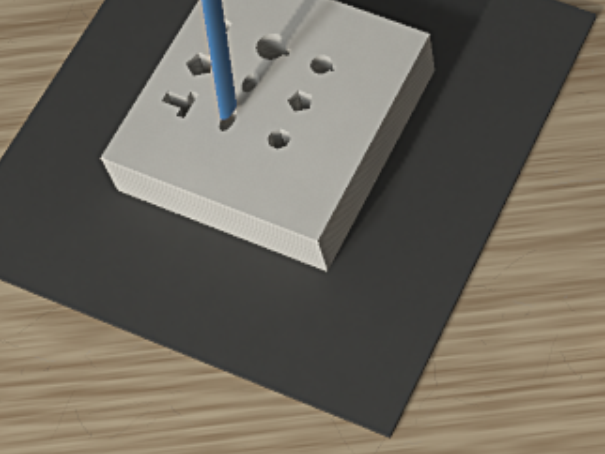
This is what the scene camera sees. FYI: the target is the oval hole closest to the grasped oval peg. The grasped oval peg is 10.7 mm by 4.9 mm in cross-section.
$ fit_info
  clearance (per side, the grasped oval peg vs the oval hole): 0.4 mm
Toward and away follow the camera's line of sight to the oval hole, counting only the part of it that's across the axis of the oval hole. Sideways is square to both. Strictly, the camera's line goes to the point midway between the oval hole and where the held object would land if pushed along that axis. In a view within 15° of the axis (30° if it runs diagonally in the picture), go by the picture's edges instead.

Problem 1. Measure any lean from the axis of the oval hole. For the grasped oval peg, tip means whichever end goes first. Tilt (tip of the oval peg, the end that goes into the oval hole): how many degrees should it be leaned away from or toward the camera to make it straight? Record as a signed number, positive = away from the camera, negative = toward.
7.3°

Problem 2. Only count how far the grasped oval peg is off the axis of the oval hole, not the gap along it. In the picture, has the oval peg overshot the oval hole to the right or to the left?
It has overshot to the right.

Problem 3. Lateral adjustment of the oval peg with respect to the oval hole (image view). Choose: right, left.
Left

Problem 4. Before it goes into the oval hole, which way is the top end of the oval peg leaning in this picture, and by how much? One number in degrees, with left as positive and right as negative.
-7.5°

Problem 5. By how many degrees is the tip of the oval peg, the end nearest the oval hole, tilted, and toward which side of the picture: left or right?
7.5° to the left

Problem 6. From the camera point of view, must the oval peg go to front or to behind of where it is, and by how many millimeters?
To front, 2 mm

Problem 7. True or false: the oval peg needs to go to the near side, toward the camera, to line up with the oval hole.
True
